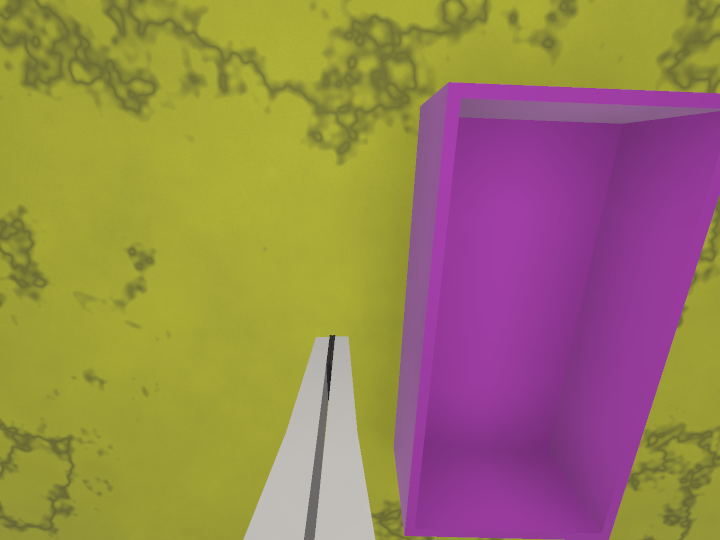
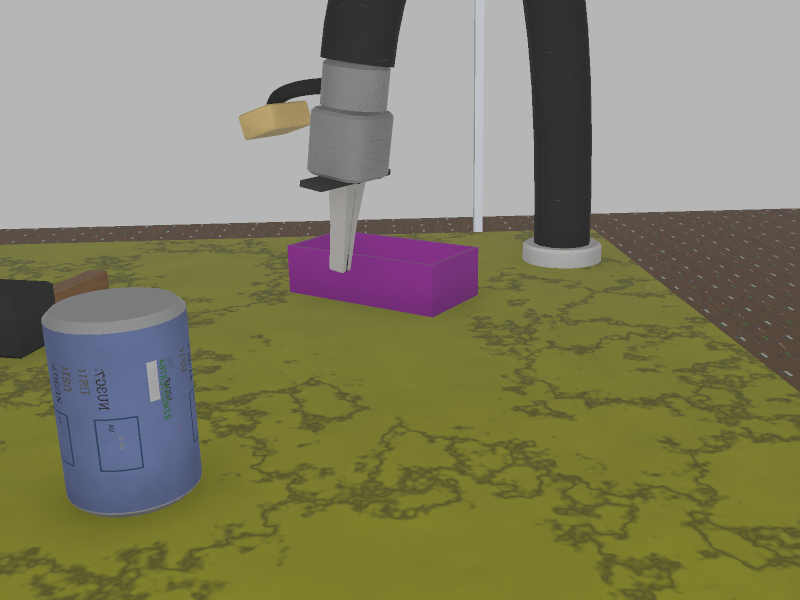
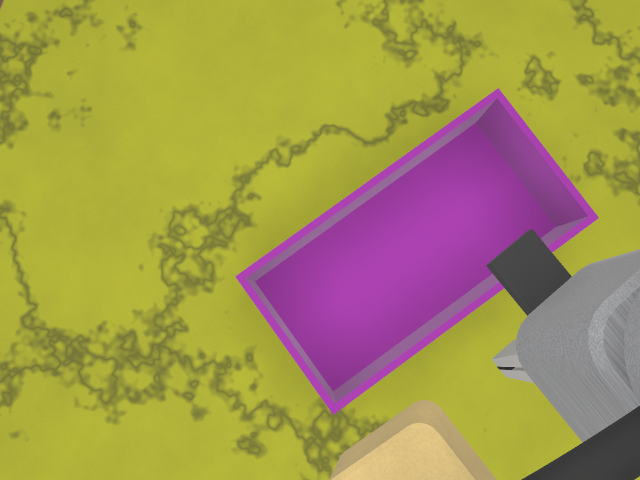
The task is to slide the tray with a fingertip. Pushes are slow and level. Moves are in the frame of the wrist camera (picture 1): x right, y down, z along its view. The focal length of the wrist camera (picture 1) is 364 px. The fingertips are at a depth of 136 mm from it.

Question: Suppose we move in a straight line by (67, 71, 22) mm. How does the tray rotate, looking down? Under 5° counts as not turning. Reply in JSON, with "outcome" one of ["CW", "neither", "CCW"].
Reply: {"outcome": "CCW"}
